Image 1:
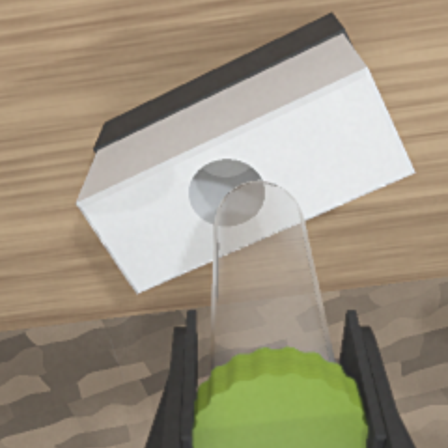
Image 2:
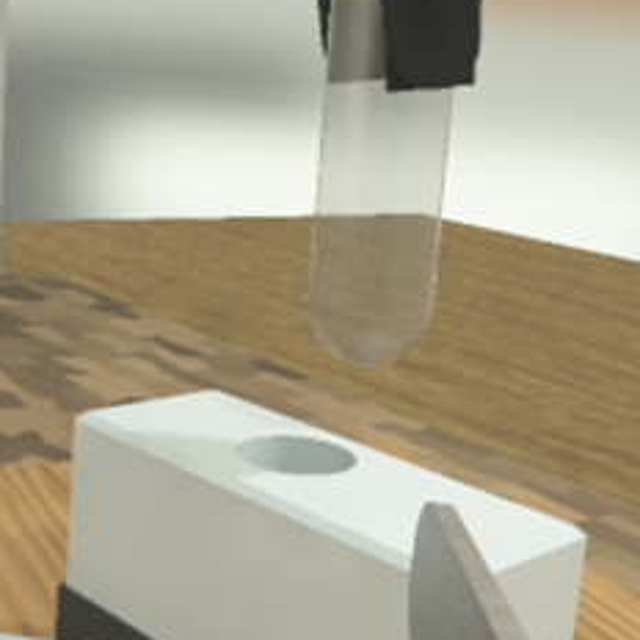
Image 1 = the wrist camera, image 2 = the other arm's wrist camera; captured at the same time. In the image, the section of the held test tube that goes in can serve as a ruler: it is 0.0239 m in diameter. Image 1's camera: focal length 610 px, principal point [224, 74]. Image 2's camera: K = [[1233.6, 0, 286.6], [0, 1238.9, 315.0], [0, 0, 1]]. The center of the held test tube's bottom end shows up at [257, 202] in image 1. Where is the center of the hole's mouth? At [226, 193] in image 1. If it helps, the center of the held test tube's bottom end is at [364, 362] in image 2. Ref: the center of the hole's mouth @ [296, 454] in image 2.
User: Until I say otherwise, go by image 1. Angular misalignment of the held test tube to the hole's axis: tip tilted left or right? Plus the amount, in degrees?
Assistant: right, 1 deg

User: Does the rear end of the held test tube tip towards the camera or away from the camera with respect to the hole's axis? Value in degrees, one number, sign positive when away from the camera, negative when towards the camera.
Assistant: 0

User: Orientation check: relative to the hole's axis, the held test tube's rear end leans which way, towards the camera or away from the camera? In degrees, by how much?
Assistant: 0 deg

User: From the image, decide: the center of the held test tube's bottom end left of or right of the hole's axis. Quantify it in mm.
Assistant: right, 8.8 mm

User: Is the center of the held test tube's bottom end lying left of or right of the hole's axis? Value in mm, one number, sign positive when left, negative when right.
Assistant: -8.8

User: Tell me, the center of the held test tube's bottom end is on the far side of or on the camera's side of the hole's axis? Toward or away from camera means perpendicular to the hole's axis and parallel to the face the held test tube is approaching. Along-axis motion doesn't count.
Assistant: camera's side
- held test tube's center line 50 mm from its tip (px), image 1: [269, 333]
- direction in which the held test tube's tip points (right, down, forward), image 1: [0.00, -0.34, 0.94]
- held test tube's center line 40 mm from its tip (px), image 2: [383, 154]
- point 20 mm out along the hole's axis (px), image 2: [304, 358]
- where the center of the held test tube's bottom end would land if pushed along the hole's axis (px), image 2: [354, 467]
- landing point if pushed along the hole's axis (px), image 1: [253, 166]
